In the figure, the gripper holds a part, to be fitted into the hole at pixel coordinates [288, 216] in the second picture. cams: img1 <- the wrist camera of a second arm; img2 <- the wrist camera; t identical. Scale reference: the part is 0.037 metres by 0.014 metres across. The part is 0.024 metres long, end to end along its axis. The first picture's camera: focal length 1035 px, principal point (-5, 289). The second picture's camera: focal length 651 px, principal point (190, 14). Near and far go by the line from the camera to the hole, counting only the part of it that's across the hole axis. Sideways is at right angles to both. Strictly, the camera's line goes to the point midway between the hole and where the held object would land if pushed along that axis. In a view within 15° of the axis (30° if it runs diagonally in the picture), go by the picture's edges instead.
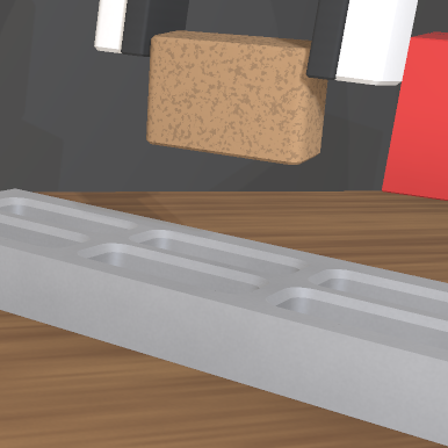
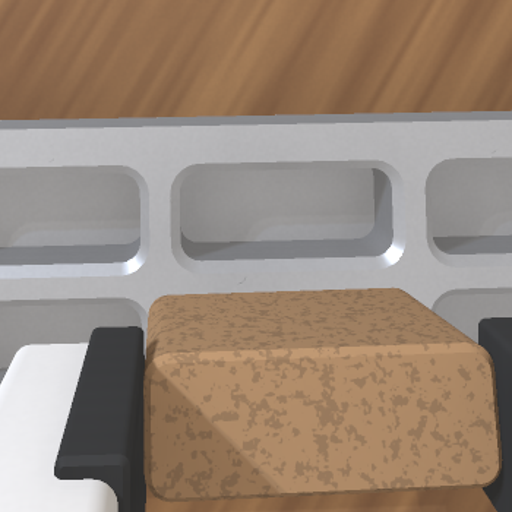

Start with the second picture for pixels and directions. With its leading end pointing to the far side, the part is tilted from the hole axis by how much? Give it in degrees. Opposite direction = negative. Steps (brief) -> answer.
Leading end at (282, 343)
20 mm back along its center line: (316, 407)
If it were straight, that would be at (313, 427)
The difference has a component of 16.5 px to the near side
At about 9.47 px/mm, that's 16.5 / 9.47 = 1.7 mm
Its back end leans asin(1.7 / 20) = 5° that way, so its leading end points to the far side
Answer: 5

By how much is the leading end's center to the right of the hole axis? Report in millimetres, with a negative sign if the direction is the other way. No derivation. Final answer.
-9.6

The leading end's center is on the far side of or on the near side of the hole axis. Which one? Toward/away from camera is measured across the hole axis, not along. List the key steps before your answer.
The second picture: leading end at (282, 343), hole at (288, 216)
The first picture: leading end at (230, 148), hole at (170, 266)
Let g be the gap along the axis, d the offset away from the second picture's camera, and s the offset to the right in the second picture
s ≈ -9.6 mm
In the second picture it looks 13.2 mm out along the axis: 0.3 g + 0.95 d + 0.12 s = 13.2
In the first picture it looks 27.5 mm out along the axis: 0.97 g + 0.25 d = 27.5
Solving: g = 26.6 mm, d = 6.7 mm
Answer: far side
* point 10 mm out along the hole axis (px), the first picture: (176, 223)
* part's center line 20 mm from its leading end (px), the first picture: (237, 57)
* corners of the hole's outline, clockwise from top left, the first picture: (78, 254), (114, 243), (266, 280), (235, 293)
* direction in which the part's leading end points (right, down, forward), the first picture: [0.01, 0.93, 0.35]
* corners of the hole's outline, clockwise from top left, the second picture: (179, 173), (394, 169), (397, 259), (180, 264)
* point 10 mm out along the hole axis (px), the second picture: (299, 232)
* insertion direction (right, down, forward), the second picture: [-0.02, 0.05, 1.00]
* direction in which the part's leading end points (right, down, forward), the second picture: [-0.04, 0.15, 0.99]
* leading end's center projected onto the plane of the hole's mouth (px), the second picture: (257, 275)
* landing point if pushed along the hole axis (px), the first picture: (214, 264)

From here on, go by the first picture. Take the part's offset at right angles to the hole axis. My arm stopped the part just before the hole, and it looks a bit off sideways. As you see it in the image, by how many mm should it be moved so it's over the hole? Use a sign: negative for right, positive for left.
+9.6 mm

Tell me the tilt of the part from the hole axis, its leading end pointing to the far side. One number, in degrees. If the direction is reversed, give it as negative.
5

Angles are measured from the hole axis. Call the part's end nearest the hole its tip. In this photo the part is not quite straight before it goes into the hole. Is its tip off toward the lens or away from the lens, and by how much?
Away from the lens, 5°
